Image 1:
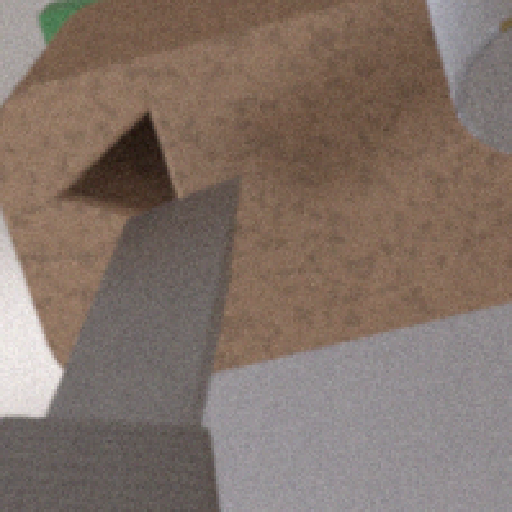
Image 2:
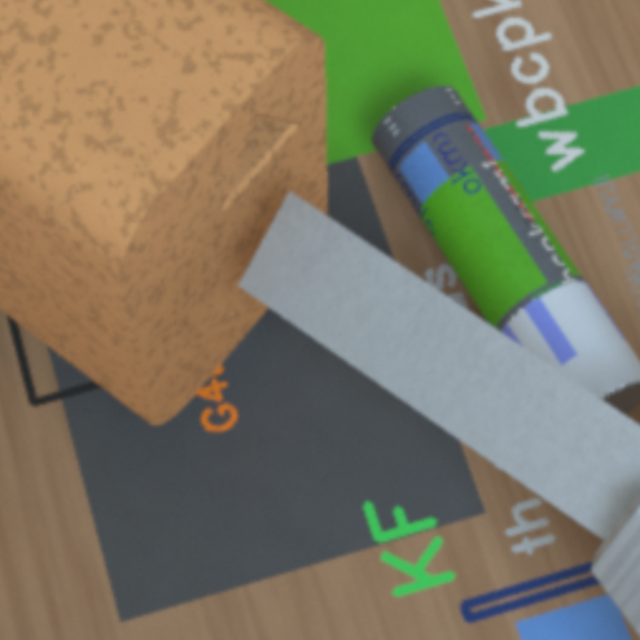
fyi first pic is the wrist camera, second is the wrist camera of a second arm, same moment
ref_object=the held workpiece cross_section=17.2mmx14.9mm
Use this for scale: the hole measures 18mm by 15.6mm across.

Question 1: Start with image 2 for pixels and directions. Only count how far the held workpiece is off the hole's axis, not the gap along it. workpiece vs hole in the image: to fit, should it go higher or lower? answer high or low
high

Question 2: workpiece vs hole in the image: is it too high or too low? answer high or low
low

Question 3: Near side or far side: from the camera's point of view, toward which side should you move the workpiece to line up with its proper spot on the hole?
Near side
